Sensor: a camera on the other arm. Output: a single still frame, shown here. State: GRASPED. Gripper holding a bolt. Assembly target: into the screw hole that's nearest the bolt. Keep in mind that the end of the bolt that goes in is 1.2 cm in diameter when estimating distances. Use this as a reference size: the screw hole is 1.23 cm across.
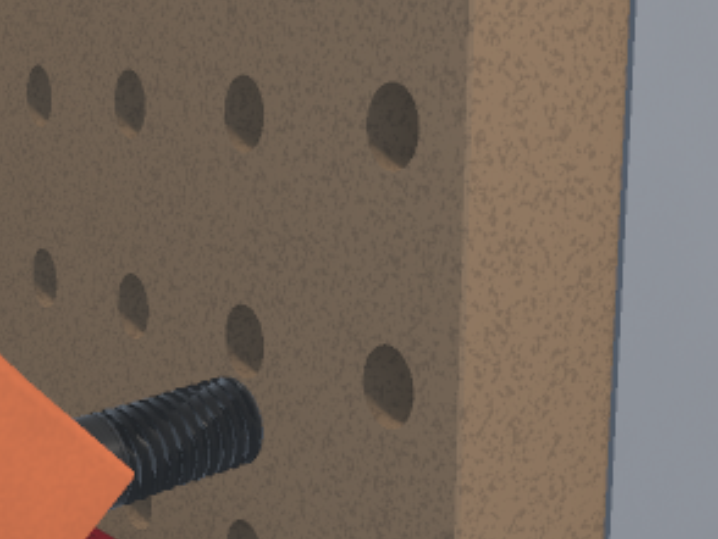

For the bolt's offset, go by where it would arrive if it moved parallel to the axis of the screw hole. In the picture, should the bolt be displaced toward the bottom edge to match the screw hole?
No

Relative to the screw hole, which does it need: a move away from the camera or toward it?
away

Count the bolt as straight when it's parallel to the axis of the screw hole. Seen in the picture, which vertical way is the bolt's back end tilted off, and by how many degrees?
Down, 7°

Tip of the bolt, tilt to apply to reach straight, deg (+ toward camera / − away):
4°

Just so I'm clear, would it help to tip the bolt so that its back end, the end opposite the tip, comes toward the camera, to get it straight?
No
